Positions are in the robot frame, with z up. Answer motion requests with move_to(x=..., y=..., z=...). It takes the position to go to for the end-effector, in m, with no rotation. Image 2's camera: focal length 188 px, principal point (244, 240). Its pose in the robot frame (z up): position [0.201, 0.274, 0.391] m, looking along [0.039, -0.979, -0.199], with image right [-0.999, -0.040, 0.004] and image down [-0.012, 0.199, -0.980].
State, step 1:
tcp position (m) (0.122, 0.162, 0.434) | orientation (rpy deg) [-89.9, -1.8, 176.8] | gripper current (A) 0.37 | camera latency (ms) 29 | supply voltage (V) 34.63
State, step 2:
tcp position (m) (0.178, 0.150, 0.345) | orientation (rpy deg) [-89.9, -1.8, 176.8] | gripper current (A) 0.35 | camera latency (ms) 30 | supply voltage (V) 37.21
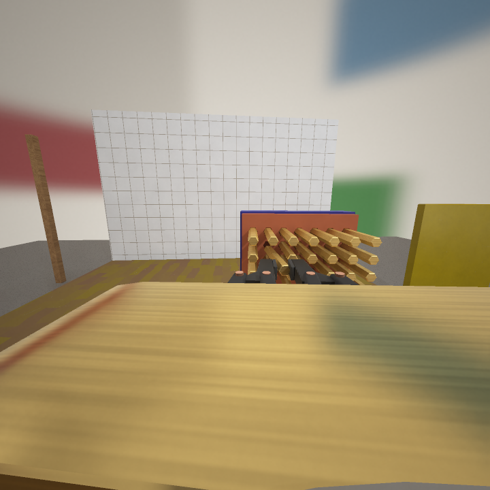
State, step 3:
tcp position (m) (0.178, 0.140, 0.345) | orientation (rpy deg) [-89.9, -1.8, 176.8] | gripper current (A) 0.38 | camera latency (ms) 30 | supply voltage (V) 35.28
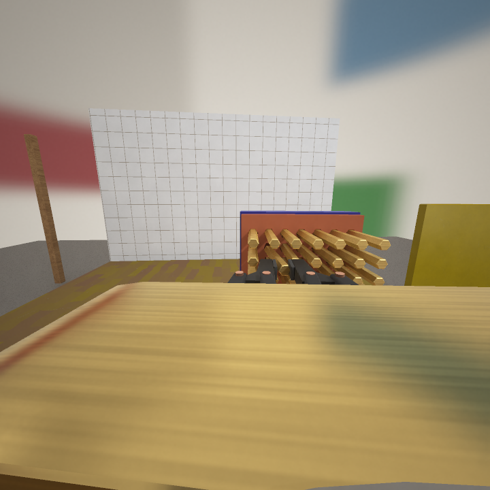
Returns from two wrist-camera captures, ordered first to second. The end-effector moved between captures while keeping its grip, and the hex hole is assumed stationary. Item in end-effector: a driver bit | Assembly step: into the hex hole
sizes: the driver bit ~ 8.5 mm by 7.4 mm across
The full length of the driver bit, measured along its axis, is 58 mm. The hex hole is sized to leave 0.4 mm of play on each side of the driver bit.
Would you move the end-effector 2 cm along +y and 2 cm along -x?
move_to(x=0.158, y=0.160, z=0.345)

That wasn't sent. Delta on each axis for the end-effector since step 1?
(0.056, -0.022, -0.089)
